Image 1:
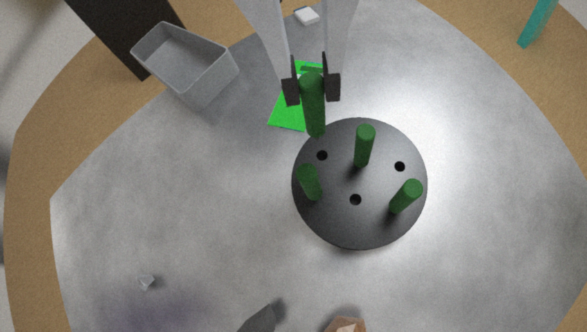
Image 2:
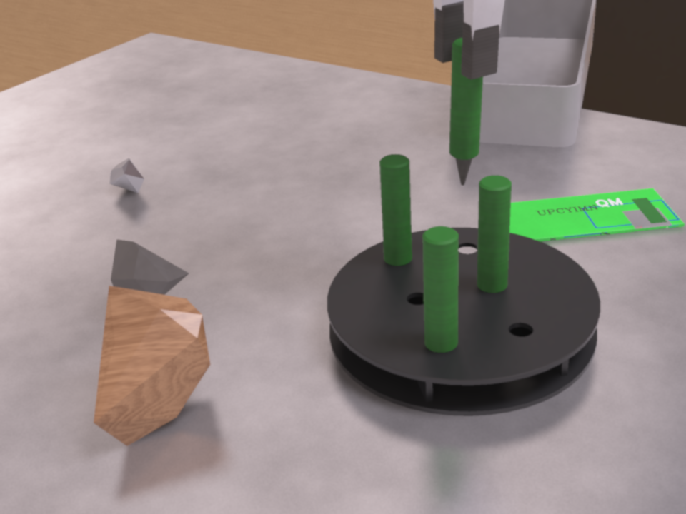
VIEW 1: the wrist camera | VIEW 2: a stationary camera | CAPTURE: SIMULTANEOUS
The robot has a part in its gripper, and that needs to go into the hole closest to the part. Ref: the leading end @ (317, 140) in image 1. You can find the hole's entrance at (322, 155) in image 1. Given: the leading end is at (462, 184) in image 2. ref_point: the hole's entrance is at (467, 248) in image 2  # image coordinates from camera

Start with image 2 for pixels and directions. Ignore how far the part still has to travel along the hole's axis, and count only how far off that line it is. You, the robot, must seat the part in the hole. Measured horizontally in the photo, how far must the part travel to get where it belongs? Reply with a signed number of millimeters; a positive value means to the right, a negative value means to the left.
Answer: +3 mm
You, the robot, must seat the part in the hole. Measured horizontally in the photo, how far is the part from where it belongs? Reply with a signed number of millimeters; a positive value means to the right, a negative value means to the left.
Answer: -3 mm
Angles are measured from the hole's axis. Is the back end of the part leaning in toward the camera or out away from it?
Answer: toward
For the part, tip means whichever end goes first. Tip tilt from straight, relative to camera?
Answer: 3° away from the camera.
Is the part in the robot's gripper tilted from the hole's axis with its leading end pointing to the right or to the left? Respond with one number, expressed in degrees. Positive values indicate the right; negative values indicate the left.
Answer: -2
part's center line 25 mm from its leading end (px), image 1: (315, 125)
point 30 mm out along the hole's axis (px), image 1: (319, 142)
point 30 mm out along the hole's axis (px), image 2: (468, 199)
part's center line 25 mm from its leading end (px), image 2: (464, 141)
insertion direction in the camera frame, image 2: [0.06, 0.85, 0.52]
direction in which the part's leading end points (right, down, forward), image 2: [0.04, 0.83, 0.56]
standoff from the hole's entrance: 39 mm
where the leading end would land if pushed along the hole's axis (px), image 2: (462, 248)
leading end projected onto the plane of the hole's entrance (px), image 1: (321, 157)
